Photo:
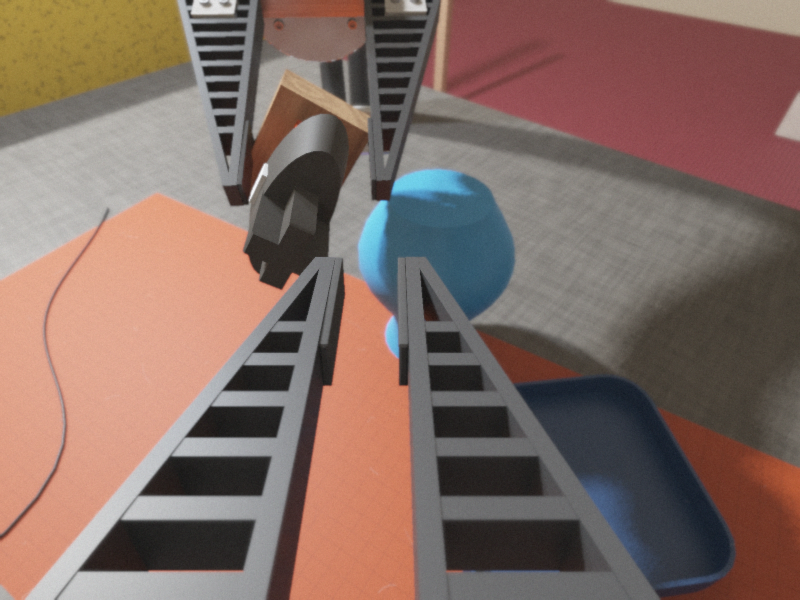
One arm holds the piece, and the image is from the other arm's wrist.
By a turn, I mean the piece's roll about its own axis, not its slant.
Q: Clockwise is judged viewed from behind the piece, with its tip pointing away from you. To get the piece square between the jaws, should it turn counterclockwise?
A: no
